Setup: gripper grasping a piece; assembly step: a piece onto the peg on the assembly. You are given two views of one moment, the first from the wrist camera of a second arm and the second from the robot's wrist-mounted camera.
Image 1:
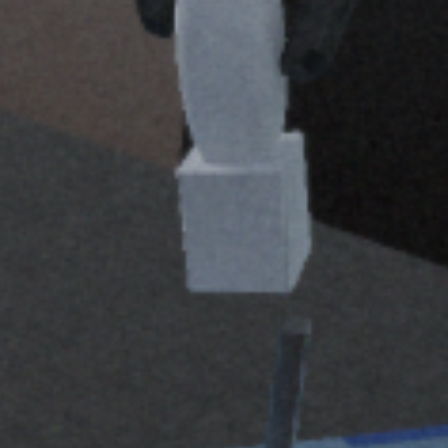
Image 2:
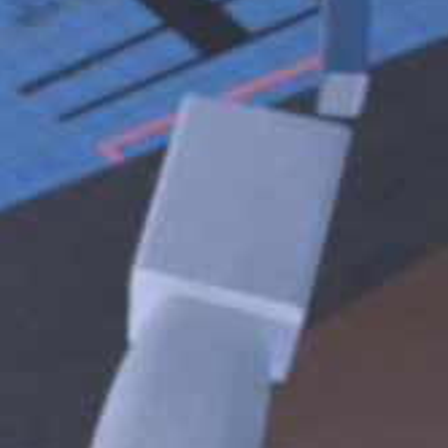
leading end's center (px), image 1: (251, 269)
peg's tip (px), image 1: (295, 324)
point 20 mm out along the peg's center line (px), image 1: (315, 179)
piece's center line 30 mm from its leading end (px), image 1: (231, 48)
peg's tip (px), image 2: (342, 95)
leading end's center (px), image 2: (259, 155)
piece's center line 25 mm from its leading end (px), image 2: (183, 425)
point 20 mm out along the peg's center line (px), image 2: (336, 301)
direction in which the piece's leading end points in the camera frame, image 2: [0.31, -0.90, 0.31]
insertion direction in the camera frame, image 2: [0.14, -0.90, 0.42]
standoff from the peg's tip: 6.5 mm
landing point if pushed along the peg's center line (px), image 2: (262, 91)
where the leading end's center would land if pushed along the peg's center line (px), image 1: (245, 315)

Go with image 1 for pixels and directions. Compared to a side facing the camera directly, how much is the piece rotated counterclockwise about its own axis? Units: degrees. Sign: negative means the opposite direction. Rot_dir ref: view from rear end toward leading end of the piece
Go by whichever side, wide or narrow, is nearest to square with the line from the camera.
-13.0

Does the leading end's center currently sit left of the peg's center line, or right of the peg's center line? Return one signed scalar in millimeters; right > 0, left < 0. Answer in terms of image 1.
-6.6

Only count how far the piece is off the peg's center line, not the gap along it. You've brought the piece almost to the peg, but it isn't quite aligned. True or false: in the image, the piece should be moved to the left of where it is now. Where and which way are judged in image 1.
False

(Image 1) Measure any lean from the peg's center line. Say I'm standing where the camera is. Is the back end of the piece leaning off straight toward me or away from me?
Toward

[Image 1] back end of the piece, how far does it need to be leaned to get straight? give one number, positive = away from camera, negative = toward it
+3.0°

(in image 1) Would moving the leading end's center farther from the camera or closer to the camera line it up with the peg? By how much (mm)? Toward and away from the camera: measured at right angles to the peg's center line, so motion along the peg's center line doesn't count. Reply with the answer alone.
closer, 0.7 mm

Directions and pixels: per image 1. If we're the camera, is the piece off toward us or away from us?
away from us

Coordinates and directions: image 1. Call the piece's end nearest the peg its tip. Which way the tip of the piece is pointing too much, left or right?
It points too much to the right.

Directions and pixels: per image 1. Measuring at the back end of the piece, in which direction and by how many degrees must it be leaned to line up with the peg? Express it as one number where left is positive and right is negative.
-11.1°

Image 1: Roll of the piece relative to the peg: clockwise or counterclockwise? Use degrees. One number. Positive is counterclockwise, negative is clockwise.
-0.8

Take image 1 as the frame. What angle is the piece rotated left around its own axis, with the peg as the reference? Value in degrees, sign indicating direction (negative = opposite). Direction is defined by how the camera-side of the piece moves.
0.8

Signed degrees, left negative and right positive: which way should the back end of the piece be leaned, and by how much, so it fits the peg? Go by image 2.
+11.0°
